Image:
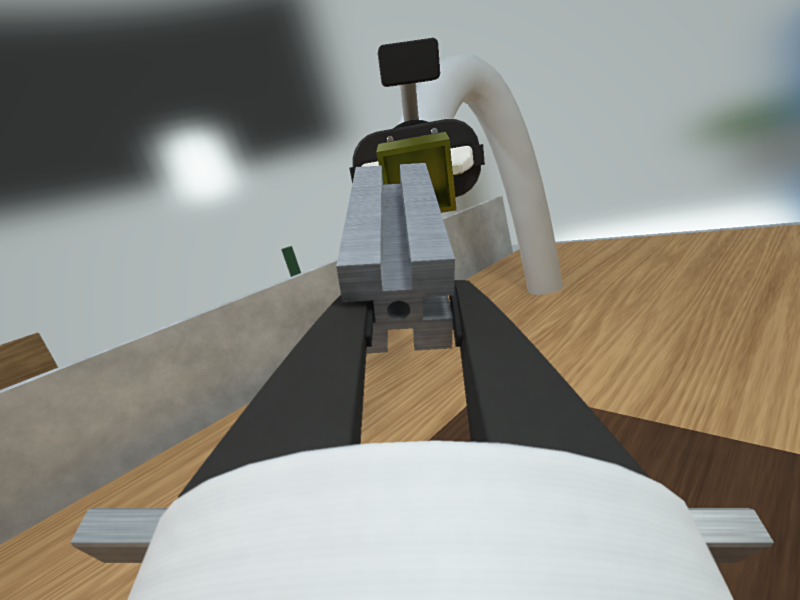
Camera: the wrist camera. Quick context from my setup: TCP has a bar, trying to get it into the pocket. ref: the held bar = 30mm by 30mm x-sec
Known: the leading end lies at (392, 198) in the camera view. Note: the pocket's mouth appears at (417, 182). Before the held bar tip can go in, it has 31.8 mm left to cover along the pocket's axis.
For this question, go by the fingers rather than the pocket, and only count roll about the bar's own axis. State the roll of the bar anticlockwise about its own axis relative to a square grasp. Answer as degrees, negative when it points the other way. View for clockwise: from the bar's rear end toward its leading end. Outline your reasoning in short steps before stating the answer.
Across its leading end, its midline runs from (359, 200) to (425, 196)
Square in the fingers, that would run from (359, 199) to (425, 198)
So it's rolled about 3° anticlockwise
Final answer: 3
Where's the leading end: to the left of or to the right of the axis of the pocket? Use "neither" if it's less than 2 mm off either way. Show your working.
Leading end at (392, 198), pocket at (417, 182)
Gap along the axis ≈ 31.8 mm
Pushed straight in, it lands at (394, 179)
Its miss has a component of 24.0 px to the left
Scale that way ≈ 1.92 px/mm
Offset = 24.0 / 1.92 = 12.5 mm
Final answer: Left
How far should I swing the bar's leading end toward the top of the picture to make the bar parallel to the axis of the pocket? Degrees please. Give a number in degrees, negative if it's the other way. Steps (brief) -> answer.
Leading end at (392, 198)
50 mm back along its center line: (395, 249)
If it were straight, that would be at (389, 243)
The difference has a component of 6.5 px toward the bottom of the picture
At about 2.66 px/mm, that's 6.5 / 2.66 = 2.4 mm
Its rear end leans asin(2.4 / 50) = 3° that way, so its leading end points toward the top of the picture
Final answer: -3
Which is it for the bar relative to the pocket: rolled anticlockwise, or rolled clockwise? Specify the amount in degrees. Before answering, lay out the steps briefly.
Across its leading end, its midline runs from (359, 200) to (425, 196)
Matched to the pocket, that would run from (360, 204) to (425, 192)
So it's rolled about 7° clockwise
Final answer: 7 degrees clockwise
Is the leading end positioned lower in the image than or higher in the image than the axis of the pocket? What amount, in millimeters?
1.2 mm higher
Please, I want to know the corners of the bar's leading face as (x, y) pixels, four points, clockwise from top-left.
(355, 167), (425, 162), (426, 227), (363, 231)
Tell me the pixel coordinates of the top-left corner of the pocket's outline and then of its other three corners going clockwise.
(382, 156), (444, 145), (451, 206), (393, 215)
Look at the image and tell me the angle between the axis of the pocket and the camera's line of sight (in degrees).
15
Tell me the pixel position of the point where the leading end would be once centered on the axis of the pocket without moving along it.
(420, 201)
